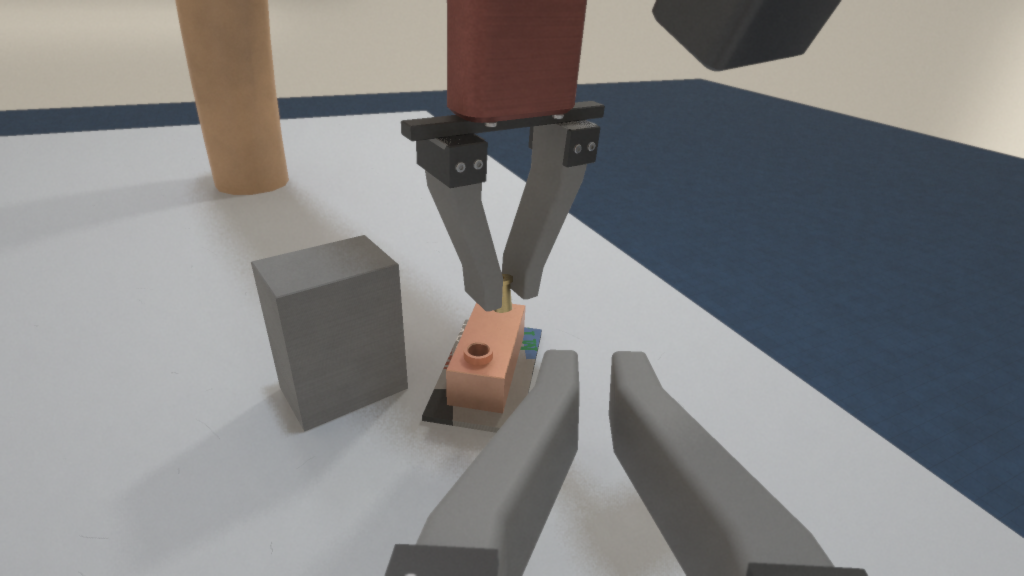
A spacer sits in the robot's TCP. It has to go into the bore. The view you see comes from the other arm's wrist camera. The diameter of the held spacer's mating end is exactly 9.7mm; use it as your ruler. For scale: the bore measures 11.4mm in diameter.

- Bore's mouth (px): [478, 349]
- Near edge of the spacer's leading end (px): [502, 312]
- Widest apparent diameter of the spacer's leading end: 18 px
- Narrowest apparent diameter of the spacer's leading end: 7 px
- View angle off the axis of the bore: 53°
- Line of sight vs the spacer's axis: 68°
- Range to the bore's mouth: 29.7 cm
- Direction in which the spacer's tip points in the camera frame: [0.08, 0.94, 0.33]
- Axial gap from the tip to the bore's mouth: 26.8 mm
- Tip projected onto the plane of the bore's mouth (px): [501, 350]

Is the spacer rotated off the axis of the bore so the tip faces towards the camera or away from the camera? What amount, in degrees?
Towards, 11°

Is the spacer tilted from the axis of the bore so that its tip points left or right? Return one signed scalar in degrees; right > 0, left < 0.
7
